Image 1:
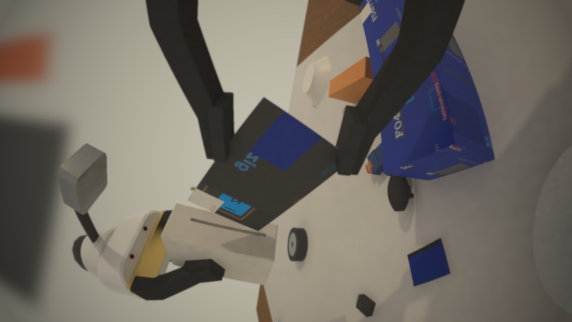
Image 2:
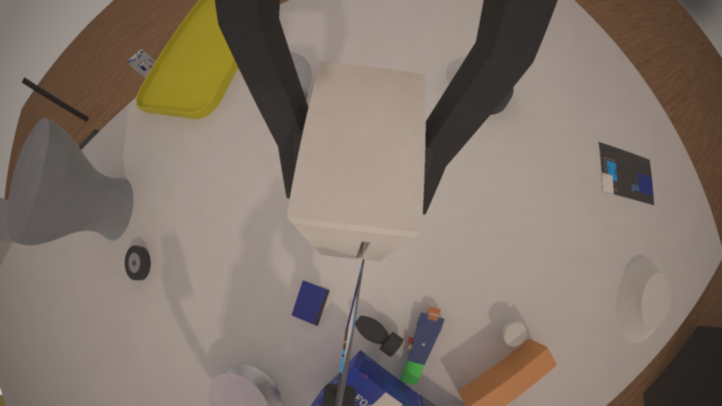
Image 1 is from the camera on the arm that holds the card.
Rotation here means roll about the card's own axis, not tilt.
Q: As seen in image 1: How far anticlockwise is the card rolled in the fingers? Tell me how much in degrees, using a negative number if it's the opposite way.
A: +5
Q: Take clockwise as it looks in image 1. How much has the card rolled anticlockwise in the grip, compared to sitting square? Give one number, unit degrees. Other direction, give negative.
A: +5
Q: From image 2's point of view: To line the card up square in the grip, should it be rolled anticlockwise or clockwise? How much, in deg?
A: 5° anticlockwise
